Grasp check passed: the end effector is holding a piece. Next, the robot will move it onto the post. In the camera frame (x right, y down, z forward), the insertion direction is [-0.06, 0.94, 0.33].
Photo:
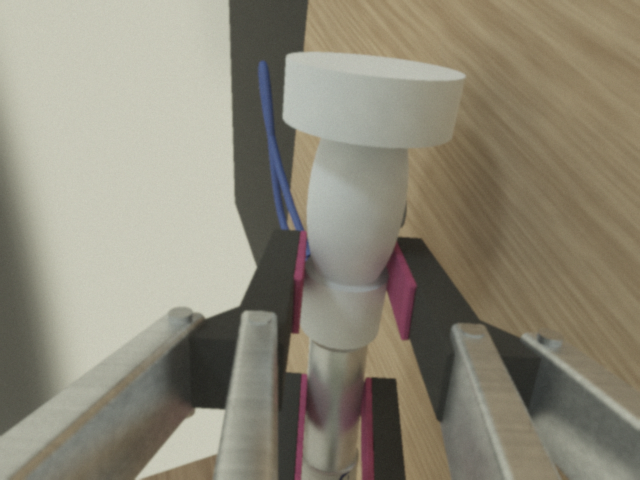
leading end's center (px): [339, 323]
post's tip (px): [339, 336]
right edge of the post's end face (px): [368, 339]
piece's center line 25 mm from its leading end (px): [348, 259]
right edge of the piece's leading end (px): [378, 328]
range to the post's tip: 16.7 cm
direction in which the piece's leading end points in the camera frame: [-0.09, 0.89, 0.45]
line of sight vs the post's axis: 59 deg
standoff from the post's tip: 7.4 mm
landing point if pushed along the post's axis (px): [337, 342]

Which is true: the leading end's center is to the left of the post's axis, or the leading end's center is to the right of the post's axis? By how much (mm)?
0.4 mm left

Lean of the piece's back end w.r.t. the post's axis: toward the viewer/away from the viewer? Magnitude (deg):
8 deg toward

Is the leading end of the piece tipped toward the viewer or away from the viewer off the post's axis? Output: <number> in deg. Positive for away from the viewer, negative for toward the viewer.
8

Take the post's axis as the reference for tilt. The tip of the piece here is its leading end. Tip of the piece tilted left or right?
Left

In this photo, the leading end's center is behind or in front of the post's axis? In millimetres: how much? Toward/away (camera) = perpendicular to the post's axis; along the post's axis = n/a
4.4 mm in front

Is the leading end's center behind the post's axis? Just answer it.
no
